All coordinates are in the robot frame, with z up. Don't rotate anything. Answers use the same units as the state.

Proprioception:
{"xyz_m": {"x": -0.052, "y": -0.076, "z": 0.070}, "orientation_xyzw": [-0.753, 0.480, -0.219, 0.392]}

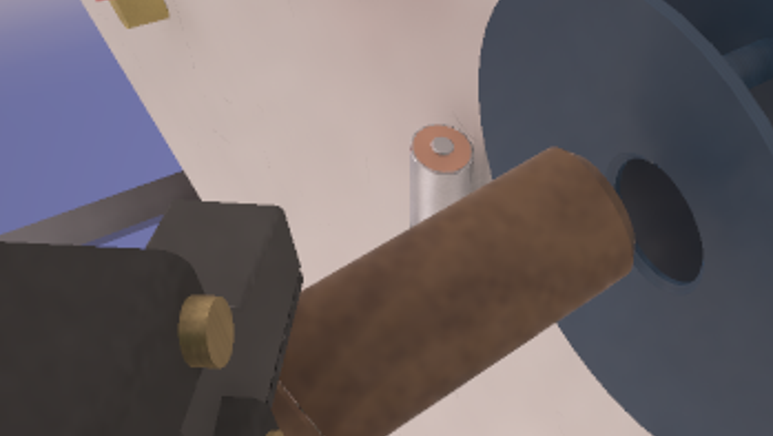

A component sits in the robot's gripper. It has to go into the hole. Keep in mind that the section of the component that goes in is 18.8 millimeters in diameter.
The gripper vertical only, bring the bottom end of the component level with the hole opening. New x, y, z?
{"x": -0.052, "y": -0.076, "z": 0.060}
